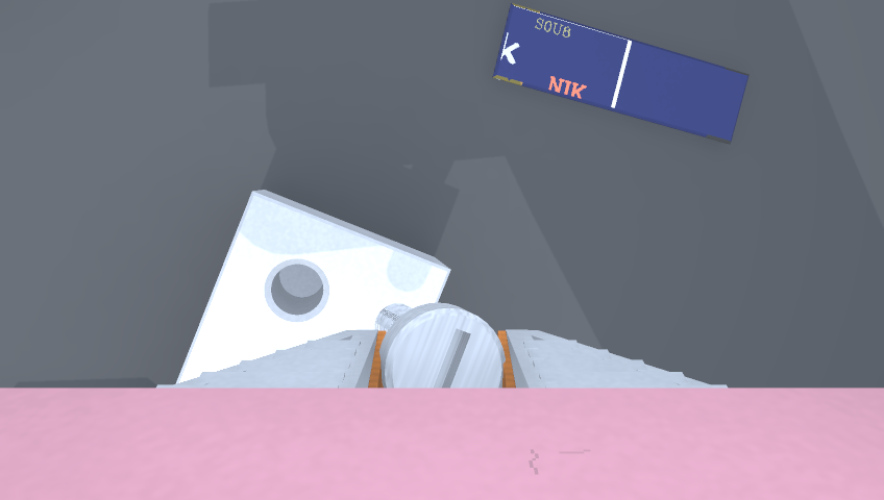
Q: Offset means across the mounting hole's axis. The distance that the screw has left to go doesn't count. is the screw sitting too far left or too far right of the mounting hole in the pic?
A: too far right

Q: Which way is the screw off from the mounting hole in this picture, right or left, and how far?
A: Right, 17.4 mm

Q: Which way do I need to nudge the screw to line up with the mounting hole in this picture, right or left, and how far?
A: Left, 17.4 mm

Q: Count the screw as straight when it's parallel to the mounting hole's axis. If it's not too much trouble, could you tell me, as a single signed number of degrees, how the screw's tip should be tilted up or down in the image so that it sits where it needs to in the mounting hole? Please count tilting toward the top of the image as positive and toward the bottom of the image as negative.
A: +3°

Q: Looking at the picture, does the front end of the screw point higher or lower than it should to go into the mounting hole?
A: lower

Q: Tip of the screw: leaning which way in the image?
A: Left

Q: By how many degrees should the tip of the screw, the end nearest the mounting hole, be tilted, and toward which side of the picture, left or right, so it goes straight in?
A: 5° to the right

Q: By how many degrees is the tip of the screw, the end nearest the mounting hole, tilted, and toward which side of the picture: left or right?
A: 5° to the left

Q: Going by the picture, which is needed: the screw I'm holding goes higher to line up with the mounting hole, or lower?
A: higher

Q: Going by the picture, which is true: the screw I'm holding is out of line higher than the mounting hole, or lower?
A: lower

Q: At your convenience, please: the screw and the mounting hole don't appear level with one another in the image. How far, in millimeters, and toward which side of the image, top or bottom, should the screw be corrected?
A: Toward the top, 4.7 mm
